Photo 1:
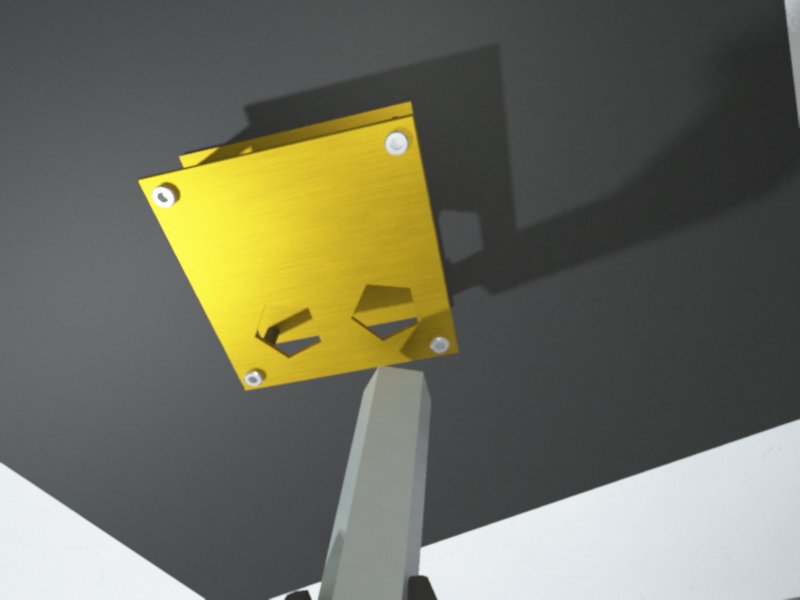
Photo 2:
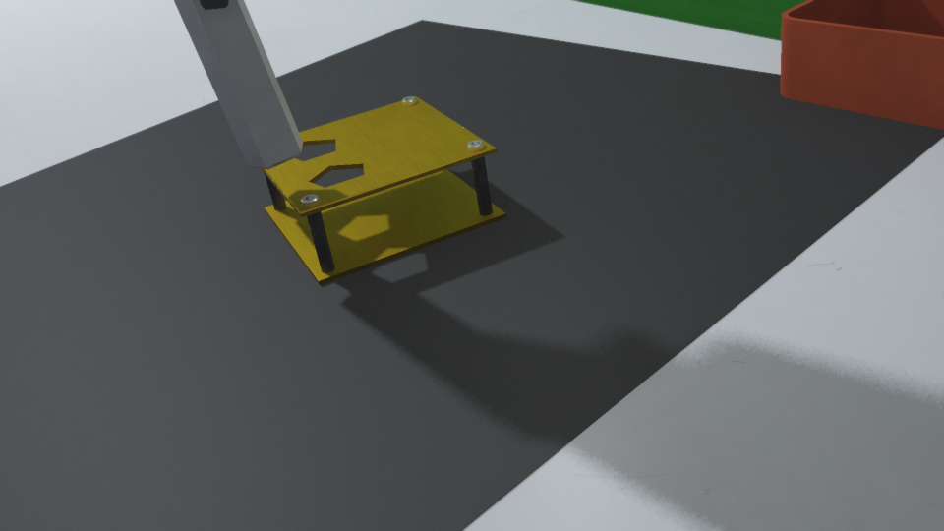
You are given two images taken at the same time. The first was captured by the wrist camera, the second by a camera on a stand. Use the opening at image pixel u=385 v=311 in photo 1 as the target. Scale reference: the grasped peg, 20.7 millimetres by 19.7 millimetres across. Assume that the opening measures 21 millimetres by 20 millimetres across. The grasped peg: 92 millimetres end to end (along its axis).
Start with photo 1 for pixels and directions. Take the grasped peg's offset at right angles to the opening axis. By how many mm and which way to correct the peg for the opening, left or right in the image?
4.3 mm left
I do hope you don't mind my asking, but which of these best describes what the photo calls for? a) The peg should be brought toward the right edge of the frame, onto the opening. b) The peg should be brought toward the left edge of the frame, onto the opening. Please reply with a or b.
b
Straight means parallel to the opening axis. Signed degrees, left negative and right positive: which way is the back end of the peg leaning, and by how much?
-6°
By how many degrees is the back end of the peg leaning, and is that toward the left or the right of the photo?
6°, toward the left.
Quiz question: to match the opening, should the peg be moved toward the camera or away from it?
Toward it
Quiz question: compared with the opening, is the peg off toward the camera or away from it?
Away from it
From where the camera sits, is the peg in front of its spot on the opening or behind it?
behind
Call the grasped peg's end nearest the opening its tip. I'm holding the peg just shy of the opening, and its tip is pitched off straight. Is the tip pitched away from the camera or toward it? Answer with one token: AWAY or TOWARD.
TOWARD
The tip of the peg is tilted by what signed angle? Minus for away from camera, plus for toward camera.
+8°
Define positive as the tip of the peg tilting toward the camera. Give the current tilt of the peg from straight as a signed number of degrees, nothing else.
8
